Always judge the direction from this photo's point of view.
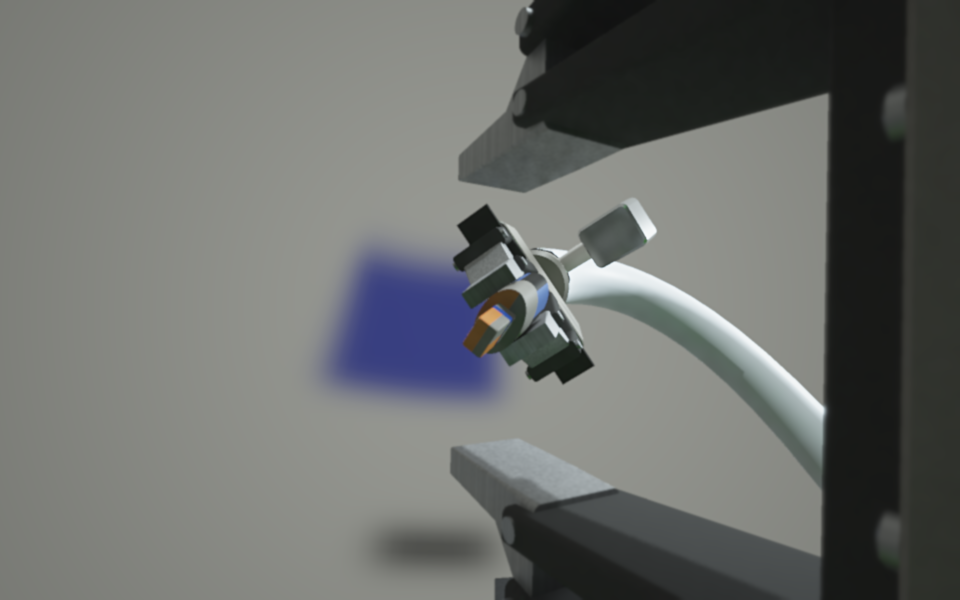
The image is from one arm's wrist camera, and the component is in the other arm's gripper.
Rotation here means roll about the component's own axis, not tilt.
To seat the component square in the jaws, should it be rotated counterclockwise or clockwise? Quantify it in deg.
21 deg clockwise

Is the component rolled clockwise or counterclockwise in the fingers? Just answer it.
Counterclockwise
